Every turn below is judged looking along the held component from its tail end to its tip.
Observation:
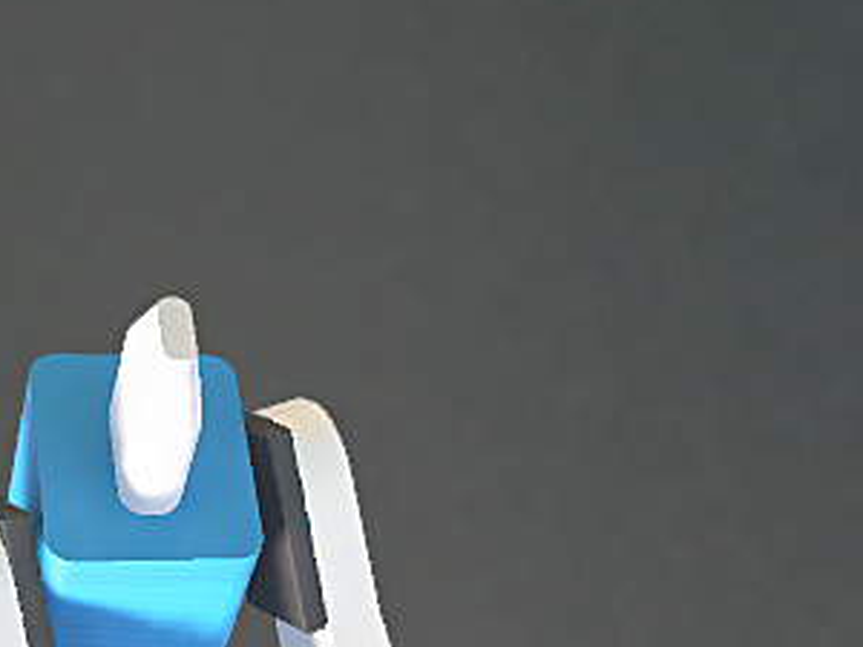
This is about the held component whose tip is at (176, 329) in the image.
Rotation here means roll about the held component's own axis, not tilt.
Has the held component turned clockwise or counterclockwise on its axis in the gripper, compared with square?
counterclockwise

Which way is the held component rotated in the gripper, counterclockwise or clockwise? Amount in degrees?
counterclockwise, 18°

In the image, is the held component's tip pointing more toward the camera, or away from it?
toward
